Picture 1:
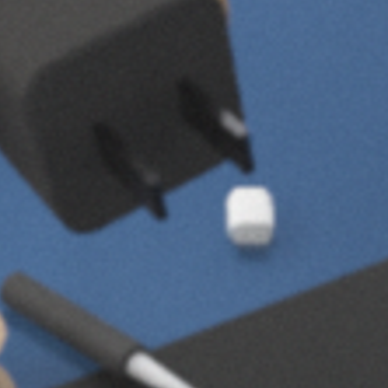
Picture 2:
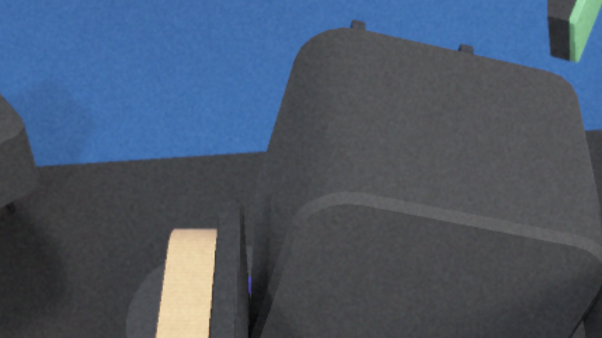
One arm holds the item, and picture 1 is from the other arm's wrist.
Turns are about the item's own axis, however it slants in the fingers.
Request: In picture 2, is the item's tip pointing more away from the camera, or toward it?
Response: away
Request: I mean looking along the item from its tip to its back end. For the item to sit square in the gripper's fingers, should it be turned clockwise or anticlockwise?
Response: clockwise
